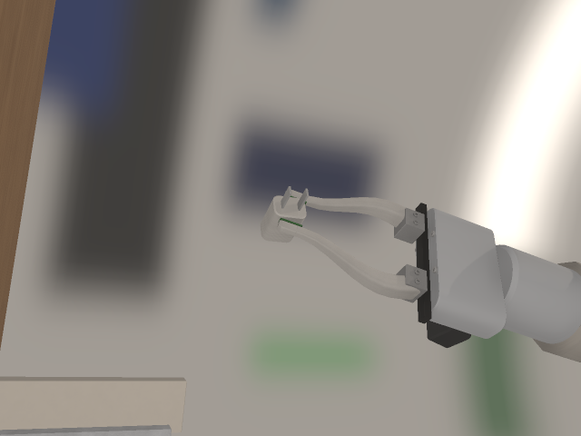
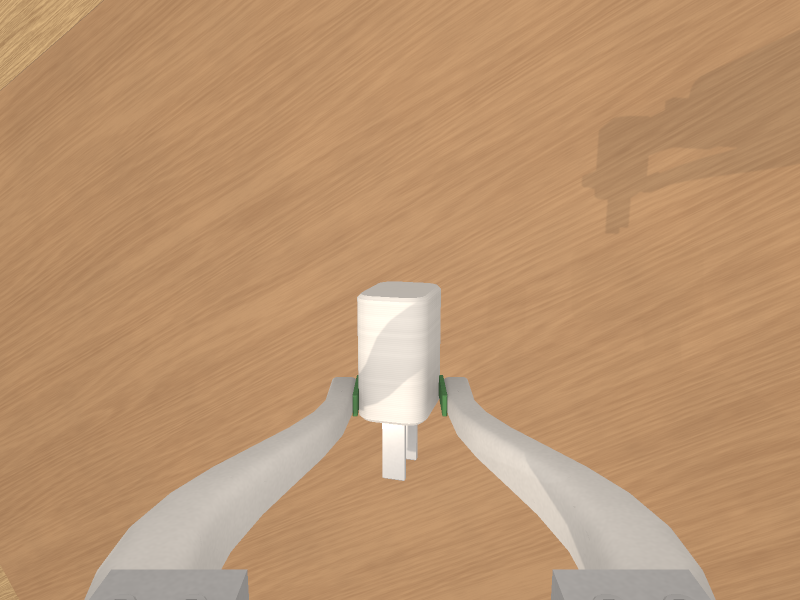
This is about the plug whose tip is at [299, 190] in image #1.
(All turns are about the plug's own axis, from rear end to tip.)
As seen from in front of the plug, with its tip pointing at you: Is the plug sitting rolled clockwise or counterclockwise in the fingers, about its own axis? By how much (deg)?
Counterclockwise, 16°
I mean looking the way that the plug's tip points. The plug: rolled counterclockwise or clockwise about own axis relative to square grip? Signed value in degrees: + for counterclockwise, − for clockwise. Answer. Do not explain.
-16
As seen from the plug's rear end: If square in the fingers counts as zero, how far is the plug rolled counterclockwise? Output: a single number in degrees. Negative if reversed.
-16
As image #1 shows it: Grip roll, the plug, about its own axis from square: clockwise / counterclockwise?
Counterclockwise
